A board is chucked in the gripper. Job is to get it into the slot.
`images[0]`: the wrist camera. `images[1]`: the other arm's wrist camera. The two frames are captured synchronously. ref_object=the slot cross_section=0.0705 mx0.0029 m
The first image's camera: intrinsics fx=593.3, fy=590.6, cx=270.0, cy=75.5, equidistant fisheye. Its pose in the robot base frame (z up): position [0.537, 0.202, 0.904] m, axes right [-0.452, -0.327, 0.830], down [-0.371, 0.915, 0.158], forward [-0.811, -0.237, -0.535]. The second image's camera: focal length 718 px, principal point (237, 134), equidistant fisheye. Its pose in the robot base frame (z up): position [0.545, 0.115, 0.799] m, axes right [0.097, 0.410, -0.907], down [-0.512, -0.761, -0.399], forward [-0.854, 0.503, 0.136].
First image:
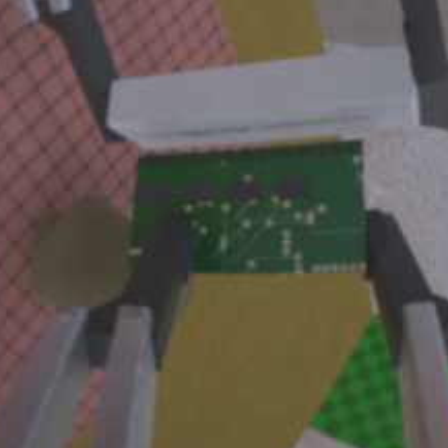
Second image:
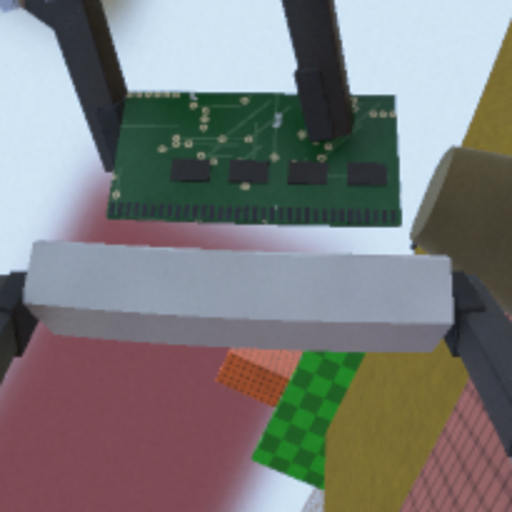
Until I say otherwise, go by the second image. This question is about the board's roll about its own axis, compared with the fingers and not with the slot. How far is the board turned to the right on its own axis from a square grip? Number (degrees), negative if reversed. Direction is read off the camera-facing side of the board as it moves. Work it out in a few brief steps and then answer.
Across its leading end, its midline runs from (111, 218) to (395, 226)
Square in the fingers, that would run from (125, 234) to (395, 208)
So it's rolled about 17° to the right
Final answer: 17
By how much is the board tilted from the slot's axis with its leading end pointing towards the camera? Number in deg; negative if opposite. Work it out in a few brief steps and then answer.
Leading end at (251, 223)
30 mm back along its center line: (258, 114)
If it were straight, that would be at (258, 114)
The difference has a component of 0.0 px further from the camera
At about 2.17 px/mm, that's 0.0 / 2.17 = 0.0 mm
Its tail end leans asin(0.0 / 30) = 0° that way
Final answer: 0
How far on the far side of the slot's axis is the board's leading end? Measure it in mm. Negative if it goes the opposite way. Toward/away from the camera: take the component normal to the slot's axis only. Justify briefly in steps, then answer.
The second image: leading end at (251, 223), slot at (253, 268)
The first image: leading end at (243, 148), slot at (250, 129)
Let g be the gap along the axis, d the offset away from the second image's camera, and s the offset to the right in the second image
s ≈ -1.1 mm
In the second image it looks 10.4 mm out along the axis: 0.94 g - 0.35 d = 10.4
In the first image it looks 5.8 mm out along the axis: 0.95 g + 0.3 d + 0.13 s = 5.8
Solving: g = 8.5 mm, d = -7.0 mm
Final answer: -7.0
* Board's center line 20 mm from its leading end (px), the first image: (241, 216)
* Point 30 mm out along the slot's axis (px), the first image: (247, 226)
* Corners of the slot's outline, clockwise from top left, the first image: (147, 136), (363, 116), (365, 120), (151, 138)
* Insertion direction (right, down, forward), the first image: [0.02, -0.91, 0.41]
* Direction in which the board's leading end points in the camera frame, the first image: [0.02, -0.91, 0.41]
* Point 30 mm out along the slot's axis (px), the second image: (260, 157)
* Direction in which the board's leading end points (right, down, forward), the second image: [-0.07, 0.85, -0.52]
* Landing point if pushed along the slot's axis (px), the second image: (249, 257)
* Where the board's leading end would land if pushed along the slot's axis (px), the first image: (244, 121)
